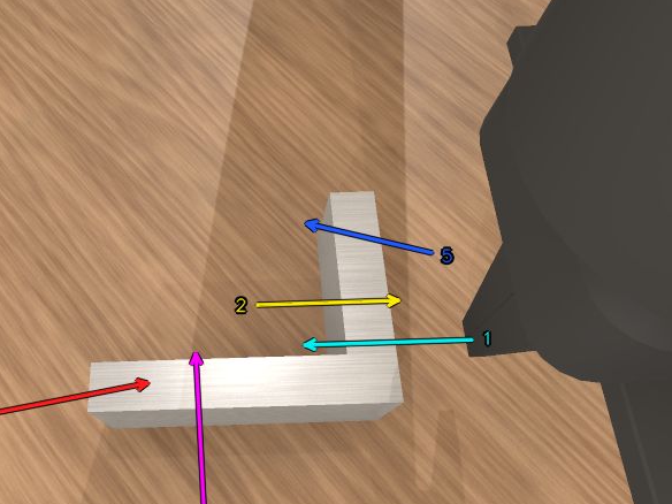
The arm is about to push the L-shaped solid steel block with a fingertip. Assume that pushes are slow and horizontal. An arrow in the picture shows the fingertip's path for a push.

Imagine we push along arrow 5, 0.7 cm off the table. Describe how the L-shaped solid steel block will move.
It slides, and turns counterclockwise by about 20° (seen from above).
